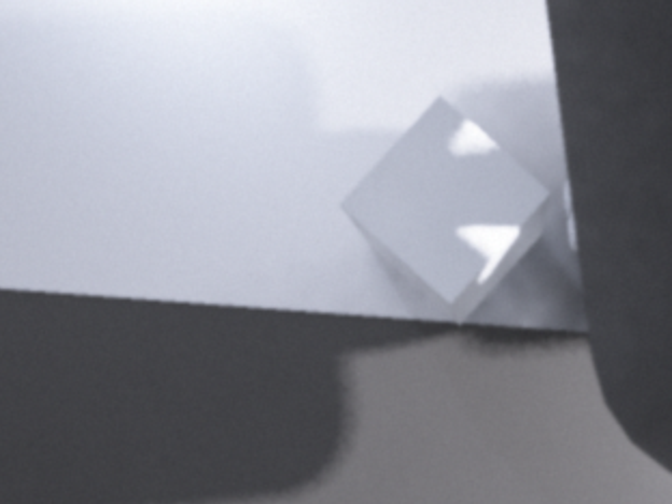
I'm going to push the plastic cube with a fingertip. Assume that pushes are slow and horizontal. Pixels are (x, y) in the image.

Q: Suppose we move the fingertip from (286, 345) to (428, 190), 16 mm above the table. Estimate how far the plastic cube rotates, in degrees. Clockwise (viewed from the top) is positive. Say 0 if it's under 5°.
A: 47
